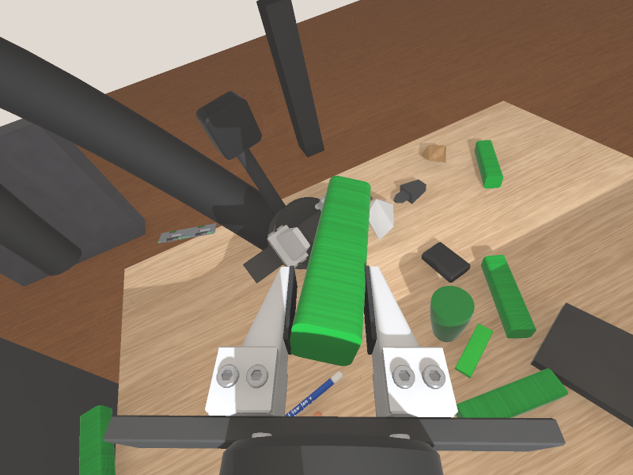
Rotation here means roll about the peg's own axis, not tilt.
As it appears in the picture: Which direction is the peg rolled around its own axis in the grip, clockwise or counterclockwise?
Clockwise
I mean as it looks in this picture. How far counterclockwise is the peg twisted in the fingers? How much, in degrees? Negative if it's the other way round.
-10
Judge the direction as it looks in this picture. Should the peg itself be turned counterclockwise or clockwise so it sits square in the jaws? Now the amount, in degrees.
Counterclockwise, 10 deg
